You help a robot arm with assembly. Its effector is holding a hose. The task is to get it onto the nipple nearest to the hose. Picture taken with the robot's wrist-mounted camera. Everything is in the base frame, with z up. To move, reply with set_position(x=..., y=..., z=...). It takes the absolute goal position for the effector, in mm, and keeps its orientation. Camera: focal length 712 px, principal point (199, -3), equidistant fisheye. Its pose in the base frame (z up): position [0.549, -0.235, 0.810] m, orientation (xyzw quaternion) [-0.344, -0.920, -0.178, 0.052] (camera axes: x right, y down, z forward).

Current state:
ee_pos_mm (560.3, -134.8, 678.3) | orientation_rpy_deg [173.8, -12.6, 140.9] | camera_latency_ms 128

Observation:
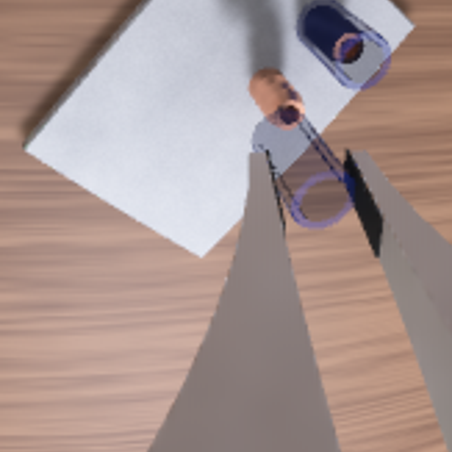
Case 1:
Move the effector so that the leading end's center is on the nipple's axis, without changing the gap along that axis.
set_position(x=555.7, y=-132.4, z=678.3)
